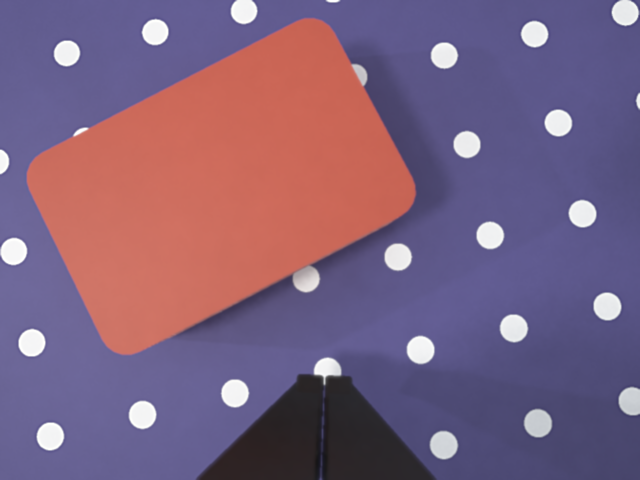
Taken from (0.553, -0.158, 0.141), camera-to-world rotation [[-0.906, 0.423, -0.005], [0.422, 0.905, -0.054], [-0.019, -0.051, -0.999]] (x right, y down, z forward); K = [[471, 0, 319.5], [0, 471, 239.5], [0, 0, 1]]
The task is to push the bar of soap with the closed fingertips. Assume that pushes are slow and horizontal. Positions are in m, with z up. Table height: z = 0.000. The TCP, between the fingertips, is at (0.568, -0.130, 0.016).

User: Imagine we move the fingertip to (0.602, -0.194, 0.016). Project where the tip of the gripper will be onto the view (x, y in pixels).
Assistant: (107, 217)

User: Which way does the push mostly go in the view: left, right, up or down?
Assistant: left

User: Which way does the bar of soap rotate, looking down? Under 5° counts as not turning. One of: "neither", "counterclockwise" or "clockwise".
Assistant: clockwise
